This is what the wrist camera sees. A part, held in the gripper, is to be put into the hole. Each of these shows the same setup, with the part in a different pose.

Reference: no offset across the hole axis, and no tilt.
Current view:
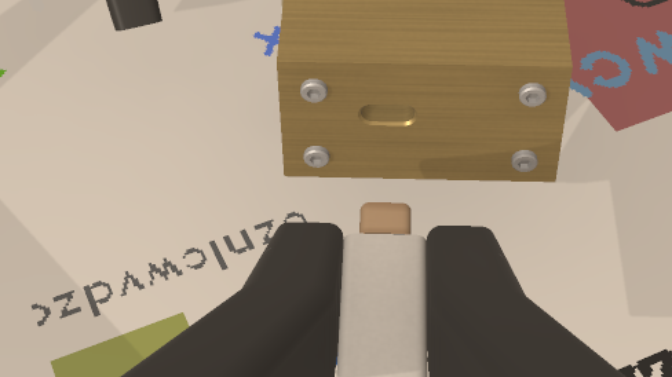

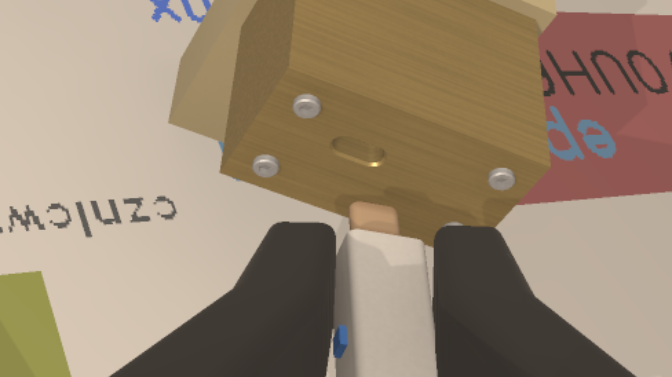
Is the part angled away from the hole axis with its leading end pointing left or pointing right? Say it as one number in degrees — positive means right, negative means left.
-5
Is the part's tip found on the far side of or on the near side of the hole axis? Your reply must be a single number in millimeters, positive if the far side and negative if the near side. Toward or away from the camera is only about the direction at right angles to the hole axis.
-1
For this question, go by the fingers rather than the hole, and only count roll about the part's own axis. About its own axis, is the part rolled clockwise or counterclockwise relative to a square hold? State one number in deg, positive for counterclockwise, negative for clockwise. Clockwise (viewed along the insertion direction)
-18
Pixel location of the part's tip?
(373, 210)
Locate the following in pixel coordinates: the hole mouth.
(358, 151)
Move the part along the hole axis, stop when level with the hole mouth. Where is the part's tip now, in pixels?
(374, 148)
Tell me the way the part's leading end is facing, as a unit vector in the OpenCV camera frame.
[-0.05, -0.66, 0.75]

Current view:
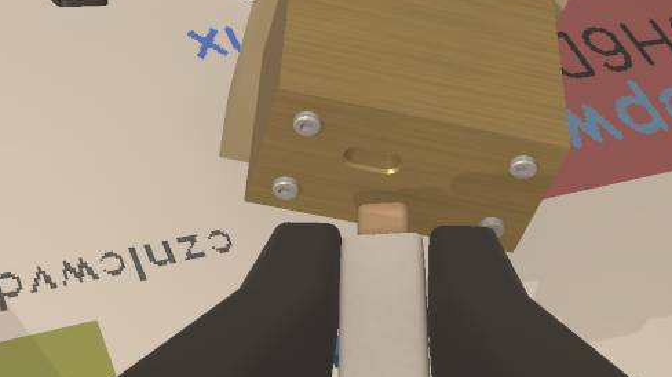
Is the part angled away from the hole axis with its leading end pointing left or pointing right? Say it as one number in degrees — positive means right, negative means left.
-2
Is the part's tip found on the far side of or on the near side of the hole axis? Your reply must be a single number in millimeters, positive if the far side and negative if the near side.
0
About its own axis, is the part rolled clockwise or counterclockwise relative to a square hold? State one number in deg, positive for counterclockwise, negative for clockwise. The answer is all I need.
5
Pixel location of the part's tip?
(382, 209)
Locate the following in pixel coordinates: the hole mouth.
(372, 160)
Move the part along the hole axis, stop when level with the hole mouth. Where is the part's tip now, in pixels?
(383, 159)
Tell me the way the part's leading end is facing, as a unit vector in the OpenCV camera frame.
[0.01, -0.67, 0.74]
